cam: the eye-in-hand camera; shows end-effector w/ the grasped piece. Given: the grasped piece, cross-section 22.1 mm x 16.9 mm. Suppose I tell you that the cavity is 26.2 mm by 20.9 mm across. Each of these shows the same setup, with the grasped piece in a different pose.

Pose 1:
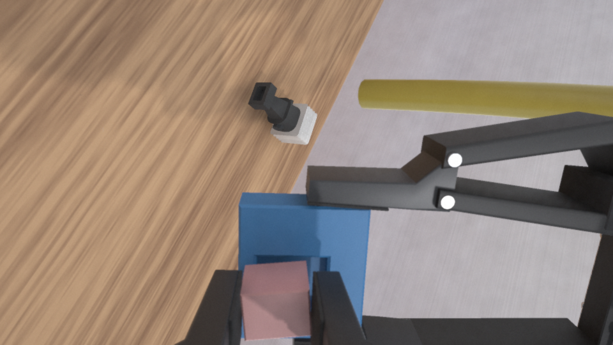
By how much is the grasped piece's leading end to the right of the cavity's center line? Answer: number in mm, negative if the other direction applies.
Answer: -5

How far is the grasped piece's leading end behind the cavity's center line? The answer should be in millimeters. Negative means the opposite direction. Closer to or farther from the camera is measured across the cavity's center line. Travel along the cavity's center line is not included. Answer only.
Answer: -1
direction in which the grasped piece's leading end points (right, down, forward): [-0.06, -0.24, 0.97]

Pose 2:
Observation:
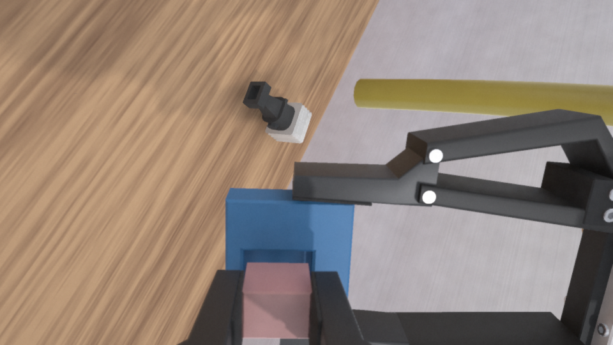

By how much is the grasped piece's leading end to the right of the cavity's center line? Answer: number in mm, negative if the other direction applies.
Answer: 0

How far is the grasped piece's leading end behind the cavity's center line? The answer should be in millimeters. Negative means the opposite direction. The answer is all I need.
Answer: 0
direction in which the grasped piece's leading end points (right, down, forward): [-0.06, -0.24, 0.97]

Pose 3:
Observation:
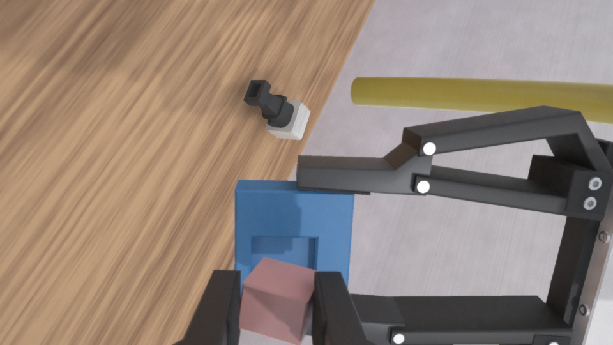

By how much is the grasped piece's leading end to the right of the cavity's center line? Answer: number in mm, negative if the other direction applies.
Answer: +2

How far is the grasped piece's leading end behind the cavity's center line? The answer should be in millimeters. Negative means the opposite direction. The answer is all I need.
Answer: 0
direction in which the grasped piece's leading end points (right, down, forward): [0.24, -0.22, 0.95]

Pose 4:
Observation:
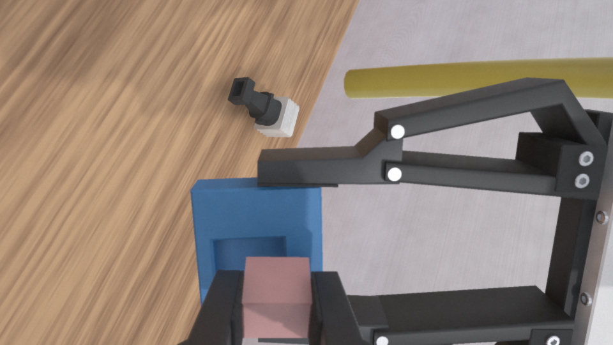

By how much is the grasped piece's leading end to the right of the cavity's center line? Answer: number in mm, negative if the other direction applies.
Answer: +10
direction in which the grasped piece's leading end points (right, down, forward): [-0.05, -0.53, 0.85]

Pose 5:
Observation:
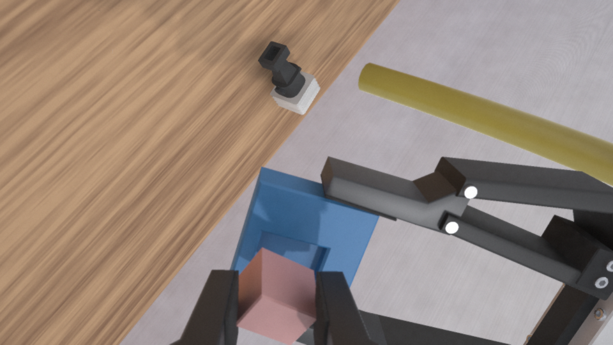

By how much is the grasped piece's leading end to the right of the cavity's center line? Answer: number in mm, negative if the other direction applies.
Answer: -4

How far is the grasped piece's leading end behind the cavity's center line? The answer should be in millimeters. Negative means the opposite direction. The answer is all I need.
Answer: -3
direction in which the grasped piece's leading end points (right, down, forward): [-0.08, -0.55, 0.83]

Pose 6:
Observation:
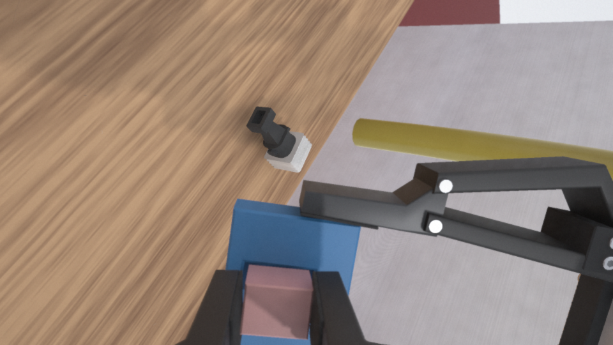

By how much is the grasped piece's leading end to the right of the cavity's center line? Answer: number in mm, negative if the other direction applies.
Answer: 0

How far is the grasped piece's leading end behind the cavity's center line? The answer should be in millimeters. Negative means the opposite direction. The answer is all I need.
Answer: -2
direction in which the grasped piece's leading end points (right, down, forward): [-0.07, -0.07, 0.99]

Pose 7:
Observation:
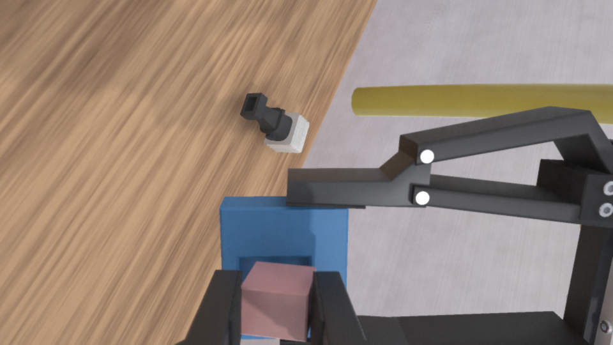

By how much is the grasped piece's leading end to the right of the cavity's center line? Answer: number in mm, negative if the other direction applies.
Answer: +4

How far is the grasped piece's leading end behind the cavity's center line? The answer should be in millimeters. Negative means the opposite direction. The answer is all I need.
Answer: -2
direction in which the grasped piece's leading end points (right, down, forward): [0.14, -0.19, 0.97]

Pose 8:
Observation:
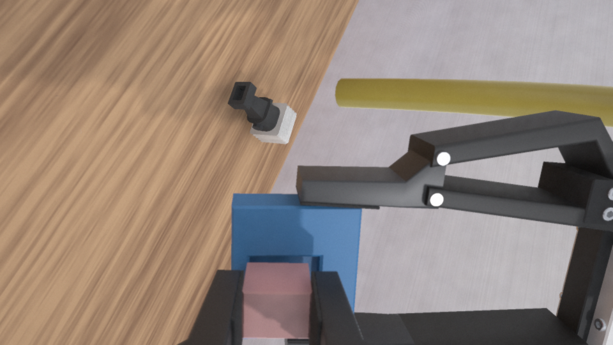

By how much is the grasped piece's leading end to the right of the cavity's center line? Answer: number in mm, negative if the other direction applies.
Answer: -3

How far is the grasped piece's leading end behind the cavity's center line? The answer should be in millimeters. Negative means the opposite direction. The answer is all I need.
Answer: -1
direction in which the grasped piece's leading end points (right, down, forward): [-0.06, -0.24, 0.97]
